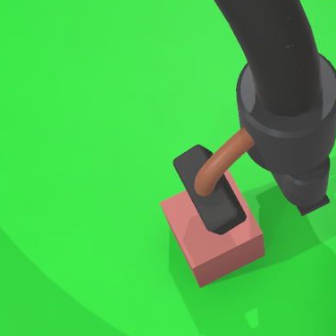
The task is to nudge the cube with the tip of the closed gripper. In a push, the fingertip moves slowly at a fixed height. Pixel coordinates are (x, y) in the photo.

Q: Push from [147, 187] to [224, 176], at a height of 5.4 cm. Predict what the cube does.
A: It slides, and turns clockwise by about 10° (seen from above).

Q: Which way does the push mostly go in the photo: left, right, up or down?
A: right
